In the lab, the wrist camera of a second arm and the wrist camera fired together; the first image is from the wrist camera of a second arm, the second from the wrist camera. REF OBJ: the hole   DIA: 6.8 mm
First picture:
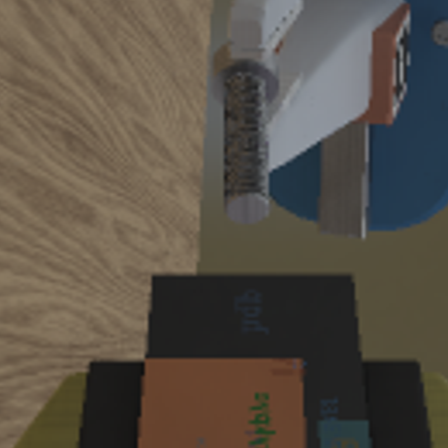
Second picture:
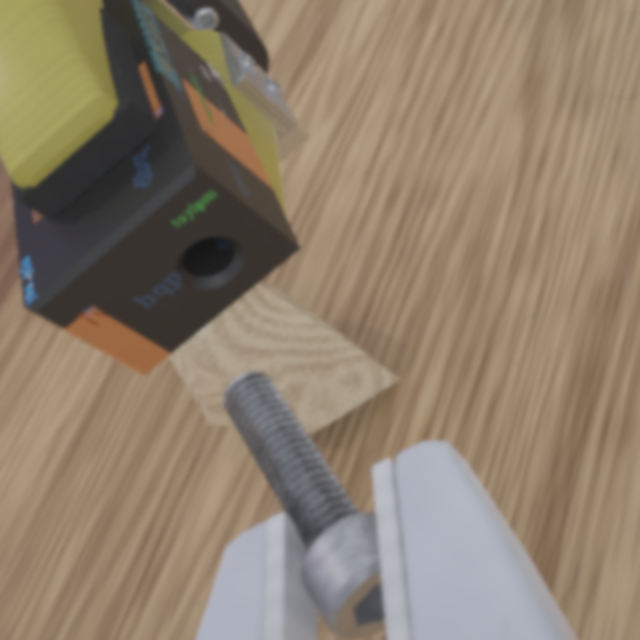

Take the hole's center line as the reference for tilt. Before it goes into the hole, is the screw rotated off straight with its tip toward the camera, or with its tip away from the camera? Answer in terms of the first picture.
It's rotated with its tip away from the camera.
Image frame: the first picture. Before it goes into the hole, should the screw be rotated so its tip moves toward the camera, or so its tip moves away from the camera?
It should be rotated so its tip moves toward the camera.
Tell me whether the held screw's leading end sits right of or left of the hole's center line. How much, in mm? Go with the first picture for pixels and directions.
1.4 mm right
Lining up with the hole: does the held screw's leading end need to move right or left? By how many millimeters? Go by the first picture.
1.4 mm left
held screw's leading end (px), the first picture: (246, 210)
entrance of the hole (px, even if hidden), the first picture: (235, 325)
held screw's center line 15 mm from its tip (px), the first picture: (245, 124)
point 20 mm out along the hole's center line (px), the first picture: (235, 215)
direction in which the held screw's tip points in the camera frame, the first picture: [-0.03, 0.76, -0.65]
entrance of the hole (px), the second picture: (210, 263)
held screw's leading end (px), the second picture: (246, 391)
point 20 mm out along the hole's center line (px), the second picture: (253, 385)
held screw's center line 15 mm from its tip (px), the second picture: (311, 494)
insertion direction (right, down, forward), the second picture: [-0.30, -0.53, 0.79]
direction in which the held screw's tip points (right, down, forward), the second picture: [-0.44, -0.40, 0.80]
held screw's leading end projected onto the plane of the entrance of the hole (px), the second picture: (202, 259)
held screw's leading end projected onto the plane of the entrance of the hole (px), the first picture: (247, 327)
